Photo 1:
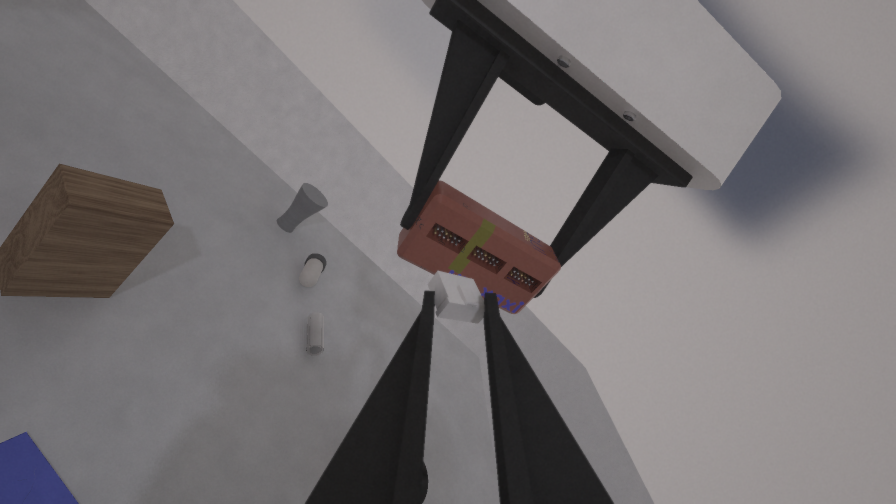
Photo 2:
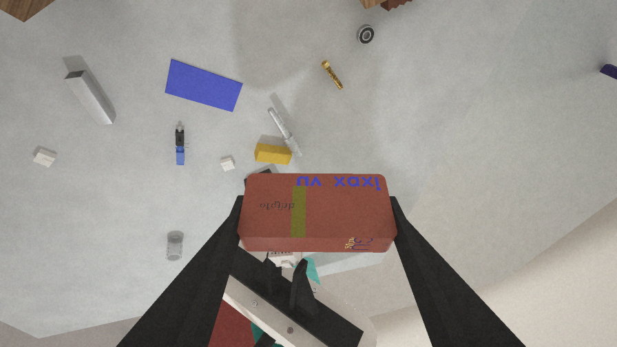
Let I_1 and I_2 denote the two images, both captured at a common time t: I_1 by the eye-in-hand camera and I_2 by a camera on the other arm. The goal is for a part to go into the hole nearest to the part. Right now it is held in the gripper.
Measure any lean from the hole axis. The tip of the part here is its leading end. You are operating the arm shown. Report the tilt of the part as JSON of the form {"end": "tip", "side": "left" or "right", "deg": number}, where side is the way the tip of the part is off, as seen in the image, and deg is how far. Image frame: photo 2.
{"end": "tip", "side": "left", "deg": 19}

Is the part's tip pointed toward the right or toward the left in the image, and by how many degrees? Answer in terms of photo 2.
Toward the left, 19°

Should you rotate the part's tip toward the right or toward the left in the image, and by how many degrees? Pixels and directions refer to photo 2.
Toward the right, 19°
